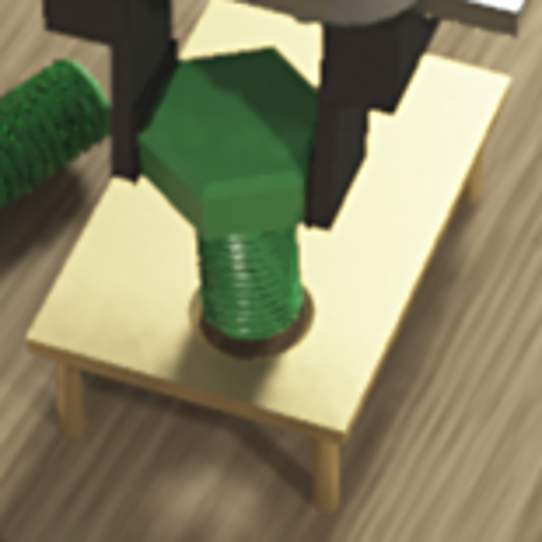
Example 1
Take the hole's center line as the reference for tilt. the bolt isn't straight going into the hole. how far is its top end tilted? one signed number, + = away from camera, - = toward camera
-7.4°

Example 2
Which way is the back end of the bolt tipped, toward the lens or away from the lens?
Toward the lens

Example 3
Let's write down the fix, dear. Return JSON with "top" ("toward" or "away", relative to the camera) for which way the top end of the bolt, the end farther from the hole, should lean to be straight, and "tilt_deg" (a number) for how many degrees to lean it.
{"top": "away", "tilt_deg": 7.4}

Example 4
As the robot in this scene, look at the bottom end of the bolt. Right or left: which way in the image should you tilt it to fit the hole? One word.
left
